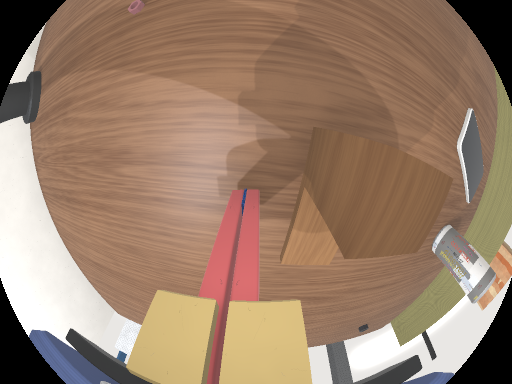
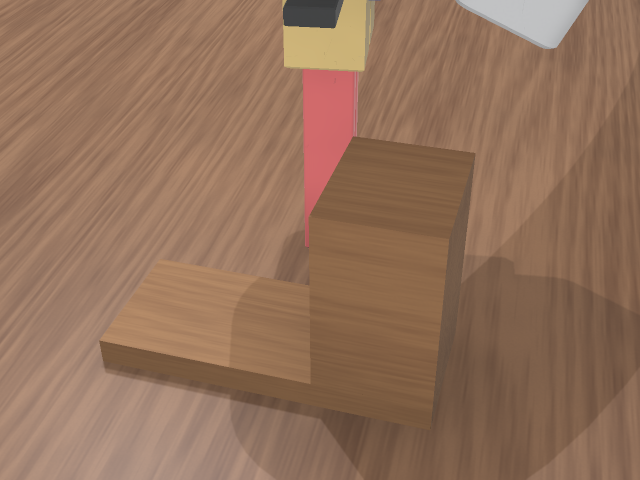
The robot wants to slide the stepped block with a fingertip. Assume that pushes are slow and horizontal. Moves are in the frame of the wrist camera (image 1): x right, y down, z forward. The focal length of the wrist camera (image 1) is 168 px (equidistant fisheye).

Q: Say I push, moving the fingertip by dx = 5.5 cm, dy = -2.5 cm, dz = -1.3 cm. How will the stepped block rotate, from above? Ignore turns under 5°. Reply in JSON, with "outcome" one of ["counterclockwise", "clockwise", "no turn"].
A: {"outcome": "clockwise"}
